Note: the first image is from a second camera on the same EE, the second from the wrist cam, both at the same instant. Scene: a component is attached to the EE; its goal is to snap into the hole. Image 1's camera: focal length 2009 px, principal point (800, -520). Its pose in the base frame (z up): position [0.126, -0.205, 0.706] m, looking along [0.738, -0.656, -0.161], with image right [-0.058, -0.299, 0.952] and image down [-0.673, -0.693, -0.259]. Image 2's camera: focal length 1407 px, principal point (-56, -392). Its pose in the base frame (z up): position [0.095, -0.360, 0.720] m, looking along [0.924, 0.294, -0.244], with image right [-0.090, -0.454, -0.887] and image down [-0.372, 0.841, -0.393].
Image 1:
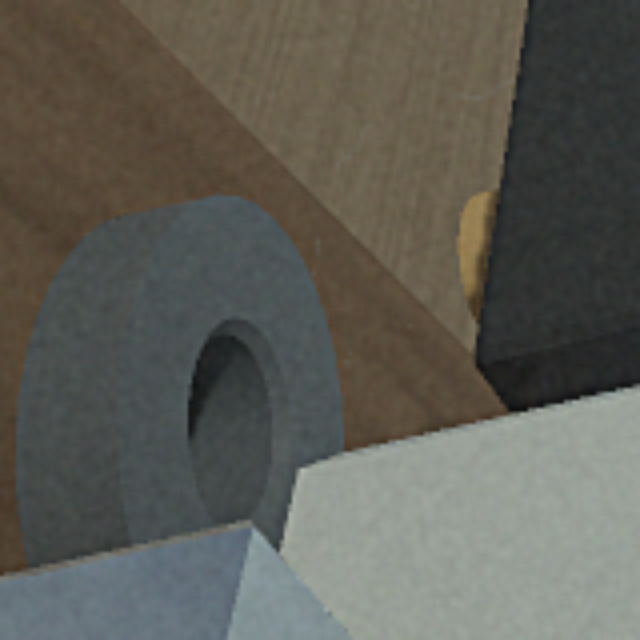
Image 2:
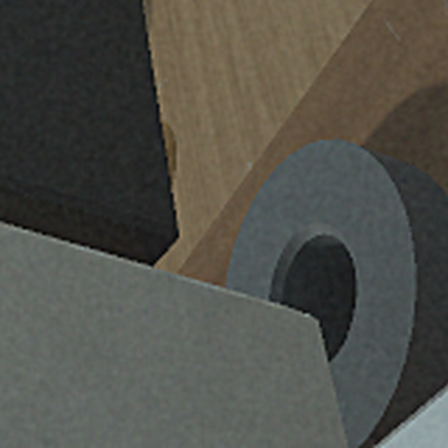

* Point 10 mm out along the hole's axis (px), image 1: (420, 390)
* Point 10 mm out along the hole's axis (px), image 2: (198, 259)
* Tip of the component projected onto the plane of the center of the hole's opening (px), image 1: (268, 314)
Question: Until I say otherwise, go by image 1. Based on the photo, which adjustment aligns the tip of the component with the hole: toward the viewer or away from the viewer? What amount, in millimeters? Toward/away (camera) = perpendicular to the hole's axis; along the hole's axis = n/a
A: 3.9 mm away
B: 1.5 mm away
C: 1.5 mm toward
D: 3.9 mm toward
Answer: D
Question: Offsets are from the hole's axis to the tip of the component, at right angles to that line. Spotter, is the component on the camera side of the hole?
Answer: No
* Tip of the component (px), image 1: (490, 267)
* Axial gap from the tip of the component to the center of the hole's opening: 13.0 mm
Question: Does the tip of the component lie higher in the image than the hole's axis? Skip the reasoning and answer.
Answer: Yes
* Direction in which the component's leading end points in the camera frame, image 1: [-0.94, 0.29, 0.18]
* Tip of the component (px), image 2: (151, 171)
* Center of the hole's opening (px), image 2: (310, 296)
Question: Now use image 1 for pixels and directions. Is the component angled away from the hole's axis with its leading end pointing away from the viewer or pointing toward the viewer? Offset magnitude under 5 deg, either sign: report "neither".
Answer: neither
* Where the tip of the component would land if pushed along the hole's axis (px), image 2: (291, 219)
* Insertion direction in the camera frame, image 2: [0.89, 0.39, 0.24]
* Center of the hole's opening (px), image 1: (241, 426)
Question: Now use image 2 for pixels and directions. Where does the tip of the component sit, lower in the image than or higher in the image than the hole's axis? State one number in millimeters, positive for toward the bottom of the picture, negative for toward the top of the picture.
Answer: -4.8
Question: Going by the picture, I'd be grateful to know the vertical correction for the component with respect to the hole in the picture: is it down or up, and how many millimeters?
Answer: Down, 4.8 mm
